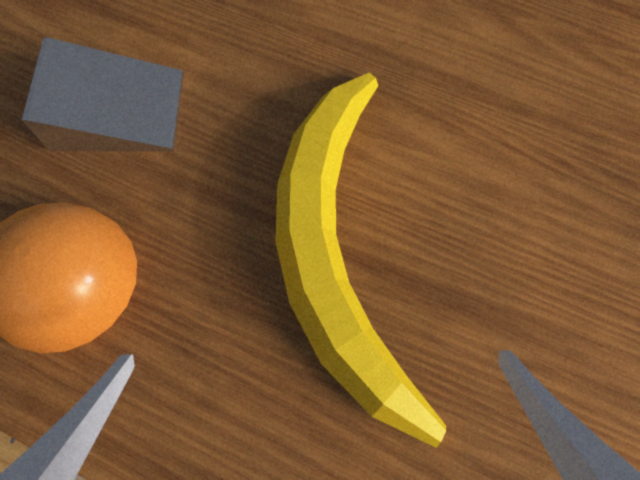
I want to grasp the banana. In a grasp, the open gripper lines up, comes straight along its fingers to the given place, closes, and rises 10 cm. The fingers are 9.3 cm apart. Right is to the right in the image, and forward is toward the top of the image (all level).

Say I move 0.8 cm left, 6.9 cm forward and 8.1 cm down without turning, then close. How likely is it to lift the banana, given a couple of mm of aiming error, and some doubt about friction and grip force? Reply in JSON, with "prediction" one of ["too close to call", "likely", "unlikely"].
{"prediction": "likely"}

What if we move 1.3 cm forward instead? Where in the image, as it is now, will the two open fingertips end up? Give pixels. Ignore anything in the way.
(140, 310) and (492, 306)

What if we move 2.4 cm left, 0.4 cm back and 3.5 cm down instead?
(92, 391) and (389, 387)

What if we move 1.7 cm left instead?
(65, 360) and (431, 356)
